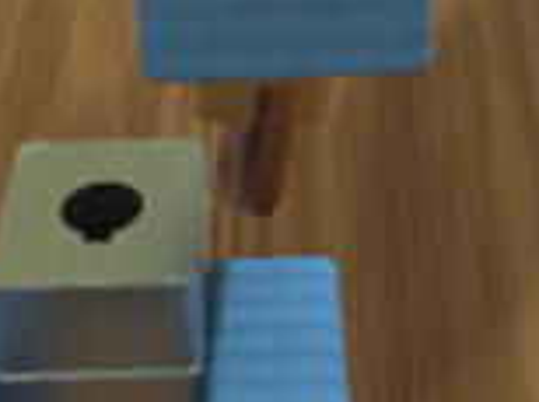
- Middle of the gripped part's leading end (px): (248, 195)
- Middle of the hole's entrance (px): (102, 207)
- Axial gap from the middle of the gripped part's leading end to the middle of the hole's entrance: 1.1 mm
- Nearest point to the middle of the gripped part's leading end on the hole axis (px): (101, 194)
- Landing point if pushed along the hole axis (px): (248, 208)
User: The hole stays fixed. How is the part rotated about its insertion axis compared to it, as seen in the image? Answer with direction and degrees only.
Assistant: counterclockwise 16 degrees
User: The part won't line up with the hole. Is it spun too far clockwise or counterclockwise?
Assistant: It's spun 16° too far counterclockwise.
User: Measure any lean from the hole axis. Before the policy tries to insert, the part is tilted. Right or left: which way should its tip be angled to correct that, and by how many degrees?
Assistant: Right, 11 degrees
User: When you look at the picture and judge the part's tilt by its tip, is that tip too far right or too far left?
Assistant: The tip is too far left.
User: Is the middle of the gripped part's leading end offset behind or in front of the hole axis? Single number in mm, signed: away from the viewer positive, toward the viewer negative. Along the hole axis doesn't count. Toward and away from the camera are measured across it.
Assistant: -1.4
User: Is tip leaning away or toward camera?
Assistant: toward
